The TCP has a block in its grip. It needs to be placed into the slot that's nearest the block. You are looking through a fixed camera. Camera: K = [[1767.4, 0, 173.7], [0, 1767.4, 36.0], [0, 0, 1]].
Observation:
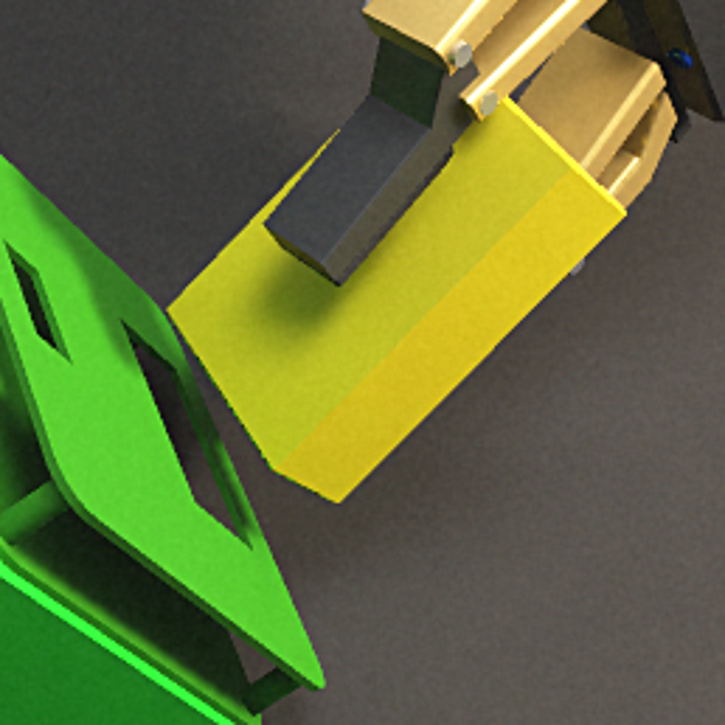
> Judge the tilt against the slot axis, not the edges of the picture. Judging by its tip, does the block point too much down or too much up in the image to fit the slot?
down
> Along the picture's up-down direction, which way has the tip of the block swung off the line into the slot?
Downward
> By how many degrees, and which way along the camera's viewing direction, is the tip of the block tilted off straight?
2.6° away from the camera
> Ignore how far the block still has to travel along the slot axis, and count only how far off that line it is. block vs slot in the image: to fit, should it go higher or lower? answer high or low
high
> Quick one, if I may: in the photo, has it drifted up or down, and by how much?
Down, 3 mm
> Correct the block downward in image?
No
